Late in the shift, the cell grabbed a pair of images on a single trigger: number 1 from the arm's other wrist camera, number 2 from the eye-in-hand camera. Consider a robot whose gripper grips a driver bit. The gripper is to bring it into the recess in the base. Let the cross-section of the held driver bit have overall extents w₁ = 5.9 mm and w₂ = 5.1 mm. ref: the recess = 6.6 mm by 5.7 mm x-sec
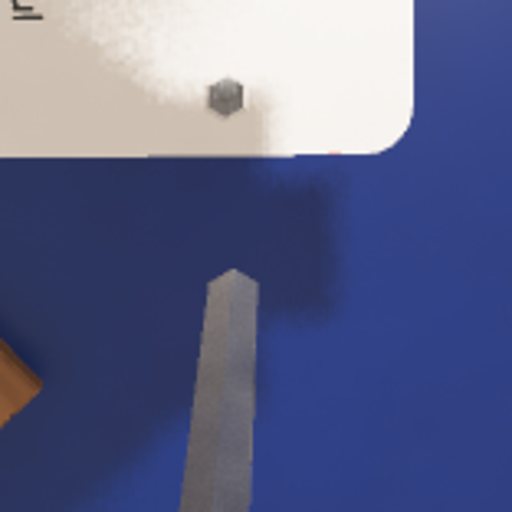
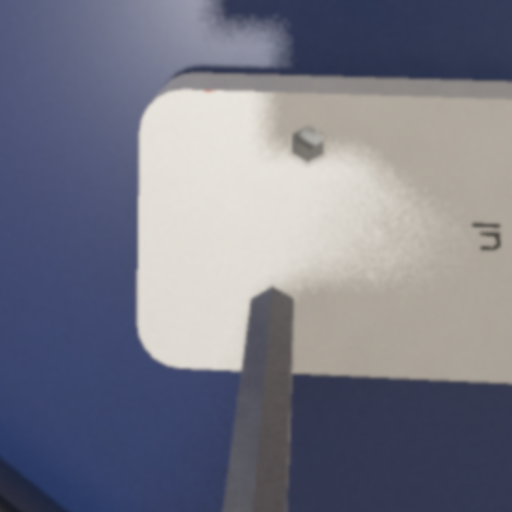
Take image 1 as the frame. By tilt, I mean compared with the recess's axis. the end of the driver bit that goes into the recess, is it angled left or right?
right

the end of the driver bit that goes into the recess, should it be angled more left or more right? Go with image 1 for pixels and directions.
left

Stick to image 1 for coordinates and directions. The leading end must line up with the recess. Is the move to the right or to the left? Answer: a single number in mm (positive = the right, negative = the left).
-0.4

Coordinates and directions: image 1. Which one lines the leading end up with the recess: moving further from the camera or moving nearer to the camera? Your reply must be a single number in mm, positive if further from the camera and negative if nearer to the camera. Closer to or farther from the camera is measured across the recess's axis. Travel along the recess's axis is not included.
-1.1

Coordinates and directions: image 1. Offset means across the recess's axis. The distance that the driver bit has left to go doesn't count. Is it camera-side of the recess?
No.
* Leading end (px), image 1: (233, 294)
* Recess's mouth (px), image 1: (226, 98)
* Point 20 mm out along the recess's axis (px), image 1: (227, 147)
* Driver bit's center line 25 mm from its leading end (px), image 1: (219, 457)
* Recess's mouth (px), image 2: (307, 145)
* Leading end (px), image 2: (272, 309)
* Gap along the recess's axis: 57.0 mm
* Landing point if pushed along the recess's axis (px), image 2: (305, 139)
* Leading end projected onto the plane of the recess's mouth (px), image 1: (228, 104)
